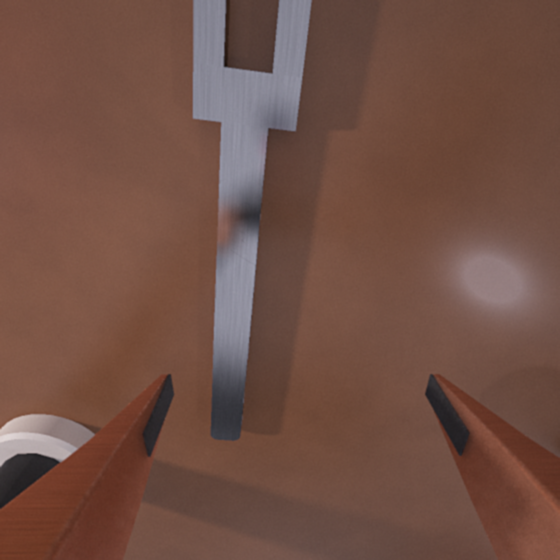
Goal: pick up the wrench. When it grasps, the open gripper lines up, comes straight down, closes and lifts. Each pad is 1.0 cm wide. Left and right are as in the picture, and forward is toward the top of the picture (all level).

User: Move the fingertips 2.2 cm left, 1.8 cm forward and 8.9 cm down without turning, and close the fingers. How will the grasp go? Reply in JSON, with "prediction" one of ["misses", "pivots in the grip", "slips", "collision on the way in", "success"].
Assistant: {"prediction": "success"}
